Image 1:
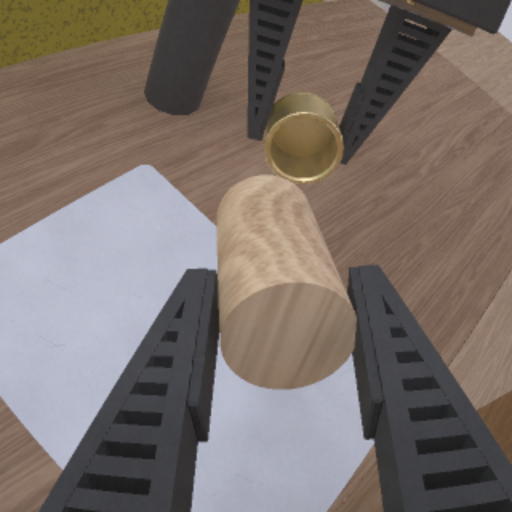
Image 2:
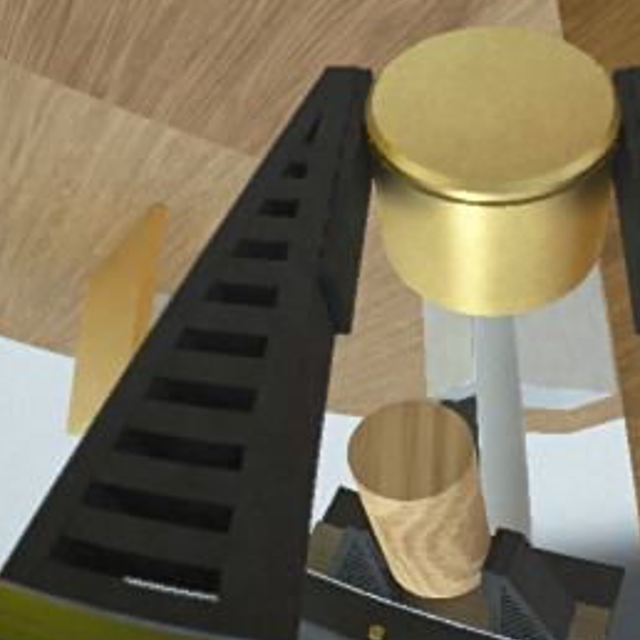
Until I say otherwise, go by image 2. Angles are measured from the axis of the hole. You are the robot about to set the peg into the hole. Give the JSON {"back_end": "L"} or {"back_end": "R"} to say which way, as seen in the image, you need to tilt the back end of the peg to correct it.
{"back_end": "L"}
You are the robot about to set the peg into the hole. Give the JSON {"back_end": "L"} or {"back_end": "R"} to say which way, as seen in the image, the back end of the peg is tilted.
{"back_end": "R"}
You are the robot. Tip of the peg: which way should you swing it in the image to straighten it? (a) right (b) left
a
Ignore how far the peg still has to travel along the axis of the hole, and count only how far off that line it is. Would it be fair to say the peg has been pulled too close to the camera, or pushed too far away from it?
pulled
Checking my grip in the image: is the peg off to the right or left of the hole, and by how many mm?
Left, 17.5 mm
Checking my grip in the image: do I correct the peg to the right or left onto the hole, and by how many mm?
Right, 17.5 mm
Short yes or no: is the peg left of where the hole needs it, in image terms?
Yes
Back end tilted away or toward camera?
toward
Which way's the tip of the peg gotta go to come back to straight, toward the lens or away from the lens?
Toward
